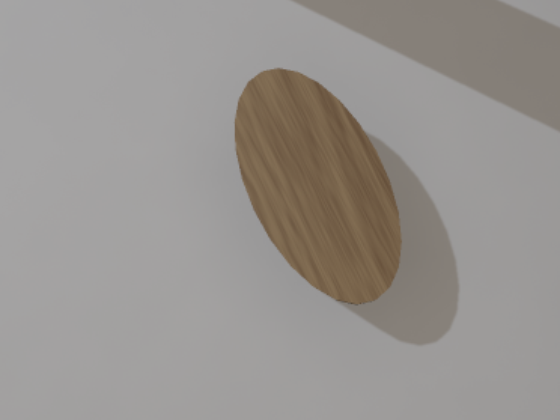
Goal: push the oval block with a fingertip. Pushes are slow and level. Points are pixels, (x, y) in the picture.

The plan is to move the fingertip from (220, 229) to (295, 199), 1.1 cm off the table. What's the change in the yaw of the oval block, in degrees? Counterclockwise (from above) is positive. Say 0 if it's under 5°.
0
